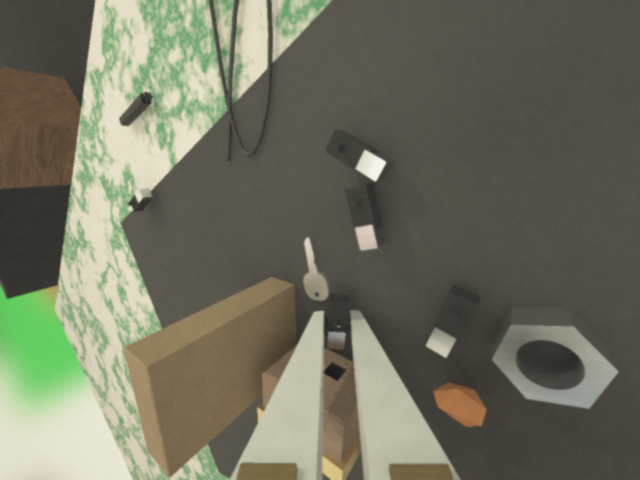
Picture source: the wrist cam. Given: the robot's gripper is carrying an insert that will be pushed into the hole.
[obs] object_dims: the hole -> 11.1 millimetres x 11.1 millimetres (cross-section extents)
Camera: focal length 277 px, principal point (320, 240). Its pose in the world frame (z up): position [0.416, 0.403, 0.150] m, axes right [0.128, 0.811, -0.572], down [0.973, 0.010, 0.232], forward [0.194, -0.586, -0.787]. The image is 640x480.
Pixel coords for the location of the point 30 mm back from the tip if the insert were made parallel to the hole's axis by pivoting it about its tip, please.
(338, 299)
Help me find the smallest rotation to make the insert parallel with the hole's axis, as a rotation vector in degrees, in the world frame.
[0, 0, 1]
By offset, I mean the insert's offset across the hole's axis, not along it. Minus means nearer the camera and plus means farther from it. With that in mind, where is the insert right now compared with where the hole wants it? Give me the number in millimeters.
+2.7 mm
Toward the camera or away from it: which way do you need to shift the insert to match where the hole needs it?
Toward
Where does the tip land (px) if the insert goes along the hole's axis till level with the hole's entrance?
(333, 367)
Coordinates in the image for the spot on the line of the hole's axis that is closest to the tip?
(336, 346)
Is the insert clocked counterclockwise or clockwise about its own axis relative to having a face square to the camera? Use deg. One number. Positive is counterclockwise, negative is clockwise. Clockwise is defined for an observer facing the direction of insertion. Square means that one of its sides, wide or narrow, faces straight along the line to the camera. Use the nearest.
5
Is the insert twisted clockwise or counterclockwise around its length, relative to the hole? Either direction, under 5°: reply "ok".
Counterclockwise
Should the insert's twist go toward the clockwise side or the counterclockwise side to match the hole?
clockwise
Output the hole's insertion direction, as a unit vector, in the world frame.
[0.98, -0.20, 0.00]
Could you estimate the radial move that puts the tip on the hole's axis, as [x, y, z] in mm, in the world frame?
[0.4, 1.8, 2.1]
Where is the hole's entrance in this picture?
(334, 371)
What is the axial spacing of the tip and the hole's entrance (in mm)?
17.9 mm
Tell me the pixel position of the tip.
(335, 343)
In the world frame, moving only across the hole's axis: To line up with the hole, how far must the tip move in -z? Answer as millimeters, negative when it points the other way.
-2.1
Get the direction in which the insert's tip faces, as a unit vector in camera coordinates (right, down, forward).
[-0.06, 0.95, 0.32]
